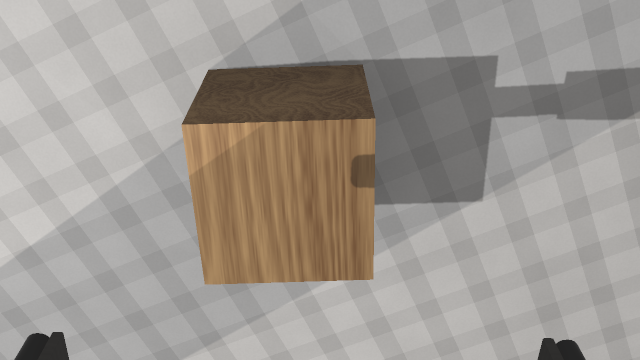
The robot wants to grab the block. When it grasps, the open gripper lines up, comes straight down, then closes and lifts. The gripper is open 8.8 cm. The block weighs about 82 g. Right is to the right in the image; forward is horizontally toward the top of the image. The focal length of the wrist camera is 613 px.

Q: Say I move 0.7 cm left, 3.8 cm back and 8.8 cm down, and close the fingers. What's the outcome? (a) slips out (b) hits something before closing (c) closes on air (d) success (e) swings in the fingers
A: a
